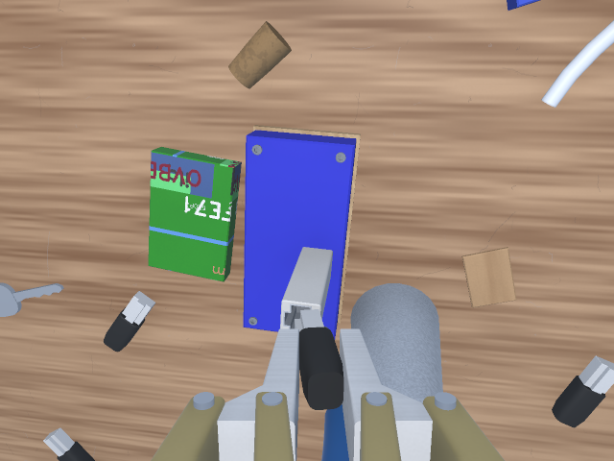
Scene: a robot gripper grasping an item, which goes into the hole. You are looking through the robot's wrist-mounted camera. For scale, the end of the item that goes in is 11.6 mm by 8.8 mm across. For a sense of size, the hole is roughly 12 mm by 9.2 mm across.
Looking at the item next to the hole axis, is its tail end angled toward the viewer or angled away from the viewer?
toward
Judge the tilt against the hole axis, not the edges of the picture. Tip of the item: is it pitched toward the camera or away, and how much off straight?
Away, 8°
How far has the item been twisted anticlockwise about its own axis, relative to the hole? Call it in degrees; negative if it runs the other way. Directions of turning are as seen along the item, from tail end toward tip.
4
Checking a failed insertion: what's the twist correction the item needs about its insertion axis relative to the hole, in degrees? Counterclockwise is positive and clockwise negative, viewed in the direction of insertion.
-4°
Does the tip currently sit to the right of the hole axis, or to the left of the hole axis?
right
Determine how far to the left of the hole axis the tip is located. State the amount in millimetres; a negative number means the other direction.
-3.7
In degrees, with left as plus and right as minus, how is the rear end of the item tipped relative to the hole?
-13°
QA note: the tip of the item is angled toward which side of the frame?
Left
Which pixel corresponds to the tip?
(309, 324)
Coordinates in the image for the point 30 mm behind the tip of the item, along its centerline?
(321, 371)
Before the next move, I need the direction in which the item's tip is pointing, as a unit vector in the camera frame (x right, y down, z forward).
[-0.10, -0.27, 0.96]
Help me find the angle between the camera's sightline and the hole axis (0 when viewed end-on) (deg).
33 degrees
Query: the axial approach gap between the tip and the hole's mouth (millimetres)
1.4 mm
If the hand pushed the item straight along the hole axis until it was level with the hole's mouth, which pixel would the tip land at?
(310, 322)
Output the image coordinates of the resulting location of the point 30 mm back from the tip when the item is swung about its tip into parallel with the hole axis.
(295, 378)
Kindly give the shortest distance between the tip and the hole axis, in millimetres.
3.7 mm
